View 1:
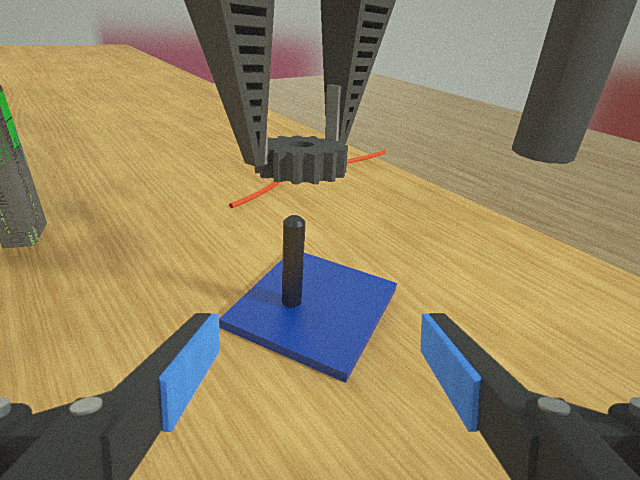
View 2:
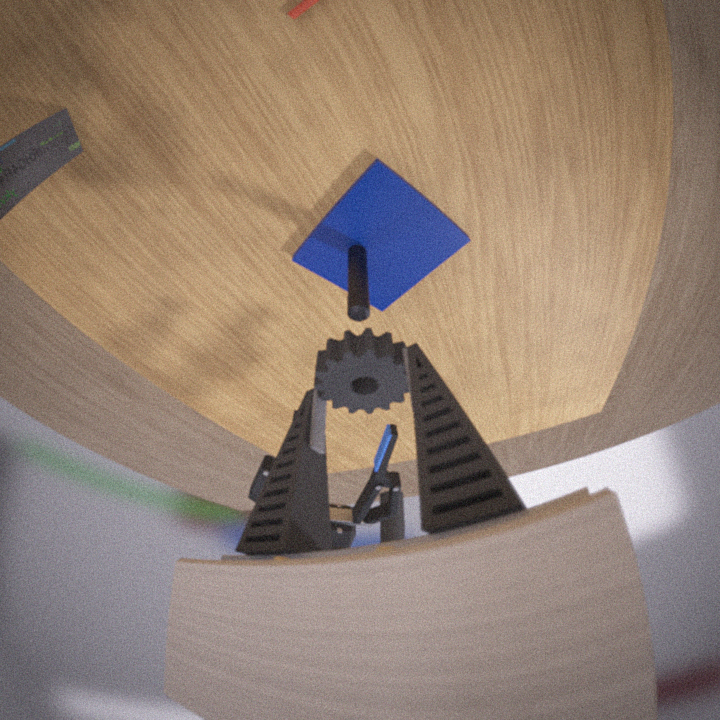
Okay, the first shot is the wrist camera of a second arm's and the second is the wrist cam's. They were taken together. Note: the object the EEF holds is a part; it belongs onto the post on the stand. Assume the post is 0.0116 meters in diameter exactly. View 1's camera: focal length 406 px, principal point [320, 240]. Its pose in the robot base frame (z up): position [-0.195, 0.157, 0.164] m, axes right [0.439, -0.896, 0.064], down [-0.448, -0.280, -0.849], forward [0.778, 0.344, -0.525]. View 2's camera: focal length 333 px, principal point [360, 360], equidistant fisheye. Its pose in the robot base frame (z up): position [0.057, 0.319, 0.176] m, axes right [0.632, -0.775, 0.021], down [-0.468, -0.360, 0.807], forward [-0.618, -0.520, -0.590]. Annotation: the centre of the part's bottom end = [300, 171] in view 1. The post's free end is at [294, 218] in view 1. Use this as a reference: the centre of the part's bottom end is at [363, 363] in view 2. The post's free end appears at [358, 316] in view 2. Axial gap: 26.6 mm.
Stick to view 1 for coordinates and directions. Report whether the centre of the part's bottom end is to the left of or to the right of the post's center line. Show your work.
Leading end at [300, 171], post at [294, 218]
Gap along the axis ≈ 26.6 mm
Pushed straight on, it lands at [298, 220]
Its miss has a component of 4.2 px to the right
Scale that way ≈ 1.97 px/mm
Offset = 4.2 / 1.97 = 2.1 mm
So: right
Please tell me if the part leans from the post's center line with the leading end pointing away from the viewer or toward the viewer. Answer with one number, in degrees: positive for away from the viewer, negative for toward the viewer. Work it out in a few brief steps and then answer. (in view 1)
Leading end at [300, 171]
10 mm back along its center line: [301, 150]
If it were straight, that would be at [301, 150]
The difference has a component of 0.9 px away from the viewer
At about 0.74 px/mm, that's 0.9 / 0.74 = 1.2 mm
Its rear end leans asin(1.2 / 10) = 7° that way, so its leading end points toward the viewer
So: -7
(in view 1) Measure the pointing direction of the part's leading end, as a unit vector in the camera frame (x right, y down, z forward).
[-0.04, 0.91, 0.42]
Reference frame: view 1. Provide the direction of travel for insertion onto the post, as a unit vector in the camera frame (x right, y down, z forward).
[-0.06, 0.85, 0.53]
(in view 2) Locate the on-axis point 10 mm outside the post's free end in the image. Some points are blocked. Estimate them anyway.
[359, 332]
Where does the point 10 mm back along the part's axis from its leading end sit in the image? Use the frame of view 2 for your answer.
[364, 381]
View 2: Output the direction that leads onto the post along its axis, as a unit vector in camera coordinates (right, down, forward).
[-0.02, -0.81, 0.59]
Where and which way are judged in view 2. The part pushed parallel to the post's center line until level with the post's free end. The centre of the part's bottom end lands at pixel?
[362, 320]
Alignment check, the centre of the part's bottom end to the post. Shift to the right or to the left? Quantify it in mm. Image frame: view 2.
left, 1.6 mm
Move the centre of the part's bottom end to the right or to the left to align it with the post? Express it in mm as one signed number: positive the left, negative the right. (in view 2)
+1.6
